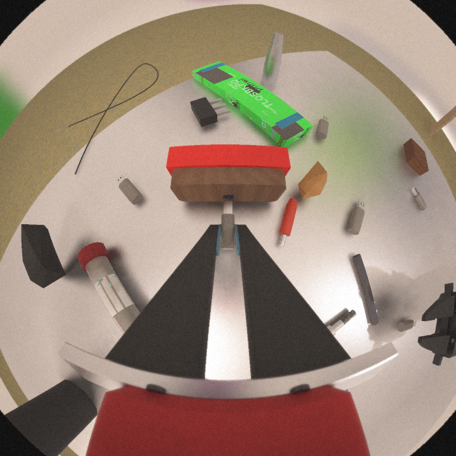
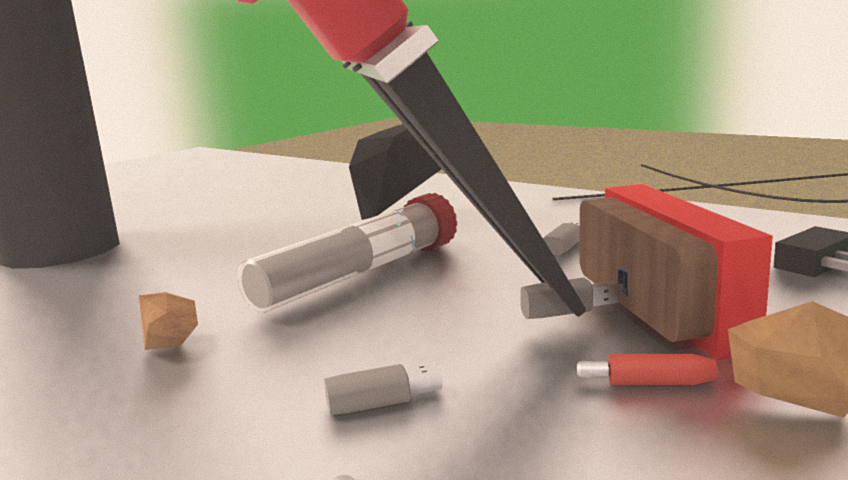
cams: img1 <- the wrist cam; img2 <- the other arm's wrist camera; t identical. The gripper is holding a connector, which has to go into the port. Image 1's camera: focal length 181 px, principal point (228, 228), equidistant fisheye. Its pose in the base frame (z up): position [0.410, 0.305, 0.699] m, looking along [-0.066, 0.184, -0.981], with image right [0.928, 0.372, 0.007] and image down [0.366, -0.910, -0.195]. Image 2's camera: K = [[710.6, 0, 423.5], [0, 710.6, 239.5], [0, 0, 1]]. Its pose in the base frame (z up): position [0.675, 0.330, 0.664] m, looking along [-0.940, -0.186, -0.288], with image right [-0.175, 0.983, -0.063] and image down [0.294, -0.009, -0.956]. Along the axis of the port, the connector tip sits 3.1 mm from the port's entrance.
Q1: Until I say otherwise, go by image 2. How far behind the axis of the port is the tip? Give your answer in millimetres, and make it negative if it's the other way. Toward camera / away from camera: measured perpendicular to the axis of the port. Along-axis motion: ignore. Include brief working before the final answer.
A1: Image 2: tip at (615, 290), port at (622, 280)
Image 1: tip at (228, 202), port at (228, 197)
Let g be the gap along the axis, d the offset away from image 2's camera, and s the offset downward in image 2
s ≈ 3.5 mm
In image 2 it looks 3.5 mm out along the axis: 0.9 g + 0.43 d = 3.5
In image 1 it looks -0.3 mm across the axis (right is positive): -0.92 d + 0.38 s = -0.3
Solving: g = 3.0 mm, d = 1.8 mm
Answer: 1.8
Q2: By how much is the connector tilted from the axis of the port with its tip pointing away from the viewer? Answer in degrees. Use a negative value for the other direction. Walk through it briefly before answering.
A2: If it were straight, the connector would be seen about 65° from end-on
It's seen about 65° from end-on
Its back end leans 65 - 65 = 0°
Answer: 0
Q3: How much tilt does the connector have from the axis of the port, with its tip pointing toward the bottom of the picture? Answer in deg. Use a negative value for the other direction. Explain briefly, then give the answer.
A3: Tip at (615, 290)
30 mm back along its center line: (546, 299)
If it were straight, that would be at (546, 300)
The difference has a component of 0.2 px toward the top of the picture
At about 2.48 px/mm, that's 0.2 / 2.48 = 0.1 mm
Its back end leans asin(0.1 / 30) = 0° that way
Answer: 0
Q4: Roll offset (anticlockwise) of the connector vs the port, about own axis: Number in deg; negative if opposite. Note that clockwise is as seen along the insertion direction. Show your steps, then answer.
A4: Across its tip, its midline runs from (615, 299) to (615, 281)
Matched to the port, that would run from (615, 299) to (615, 281)
So it's rolled about 0°
Answer: 0
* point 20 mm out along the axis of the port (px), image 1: (228, 220)
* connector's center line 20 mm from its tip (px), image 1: (228, 225)
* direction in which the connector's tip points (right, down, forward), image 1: [0.00, -0.98, 0.20]
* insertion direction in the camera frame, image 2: [0.98, -0.12, 0.18]
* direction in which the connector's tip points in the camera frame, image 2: [0.98, -0.12, 0.18]
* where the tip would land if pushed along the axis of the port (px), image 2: (622, 289)
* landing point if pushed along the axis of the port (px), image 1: (228, 198)
